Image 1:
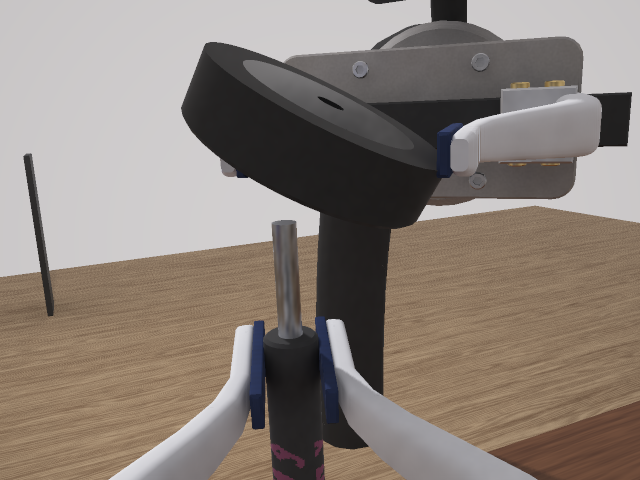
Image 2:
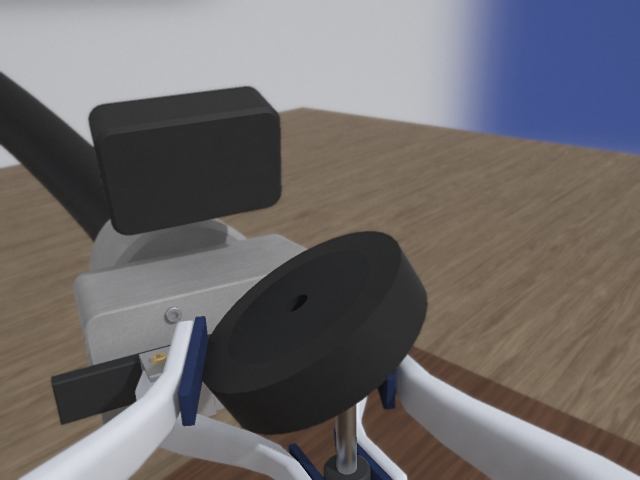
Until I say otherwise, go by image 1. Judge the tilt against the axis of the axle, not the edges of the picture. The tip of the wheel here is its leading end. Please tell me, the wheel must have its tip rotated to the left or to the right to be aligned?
To the right.

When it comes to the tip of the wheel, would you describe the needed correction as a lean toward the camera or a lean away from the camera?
Toward

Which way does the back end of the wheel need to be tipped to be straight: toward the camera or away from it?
The back end needs to be tipped away from the camera.

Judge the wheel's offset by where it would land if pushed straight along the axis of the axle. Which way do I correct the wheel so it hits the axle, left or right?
left

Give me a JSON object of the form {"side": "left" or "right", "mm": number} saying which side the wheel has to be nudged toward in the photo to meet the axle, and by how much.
{"side": "left", "mm": 4}

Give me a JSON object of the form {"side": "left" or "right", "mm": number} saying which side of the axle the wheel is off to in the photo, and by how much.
{"side": "right", "mm": 4}
